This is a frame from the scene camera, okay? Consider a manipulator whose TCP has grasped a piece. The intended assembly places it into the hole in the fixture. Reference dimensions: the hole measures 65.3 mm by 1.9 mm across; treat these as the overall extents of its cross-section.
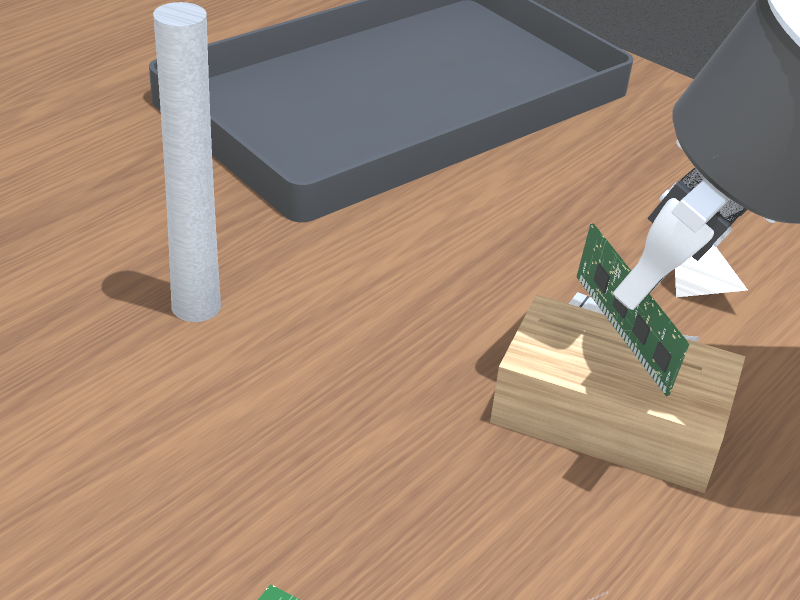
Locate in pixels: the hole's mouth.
[618, 344]
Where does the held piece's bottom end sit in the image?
[621, 334]
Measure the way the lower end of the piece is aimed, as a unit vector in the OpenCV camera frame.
[-0.07, 0.67, 0.74]
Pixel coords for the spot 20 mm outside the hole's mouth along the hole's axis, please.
[628, 304]
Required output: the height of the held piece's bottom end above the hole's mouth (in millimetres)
5.0 mm
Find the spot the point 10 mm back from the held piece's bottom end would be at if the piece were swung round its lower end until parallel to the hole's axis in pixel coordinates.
[625, 314]
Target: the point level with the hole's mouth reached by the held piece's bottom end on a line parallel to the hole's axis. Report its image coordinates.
[618, 343]
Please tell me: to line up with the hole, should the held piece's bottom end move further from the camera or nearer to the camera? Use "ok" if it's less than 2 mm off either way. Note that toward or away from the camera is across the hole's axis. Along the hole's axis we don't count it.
ok
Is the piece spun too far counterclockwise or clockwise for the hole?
Clockwise
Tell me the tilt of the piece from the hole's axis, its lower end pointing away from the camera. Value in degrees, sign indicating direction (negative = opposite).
8.1
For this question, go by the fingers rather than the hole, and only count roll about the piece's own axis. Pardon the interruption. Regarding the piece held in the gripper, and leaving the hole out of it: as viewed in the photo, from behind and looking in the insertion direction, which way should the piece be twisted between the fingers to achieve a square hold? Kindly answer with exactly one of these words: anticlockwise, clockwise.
anticlockwise
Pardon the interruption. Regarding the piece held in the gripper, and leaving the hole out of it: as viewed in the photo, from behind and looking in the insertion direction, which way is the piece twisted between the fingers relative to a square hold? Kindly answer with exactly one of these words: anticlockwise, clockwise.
clockwise
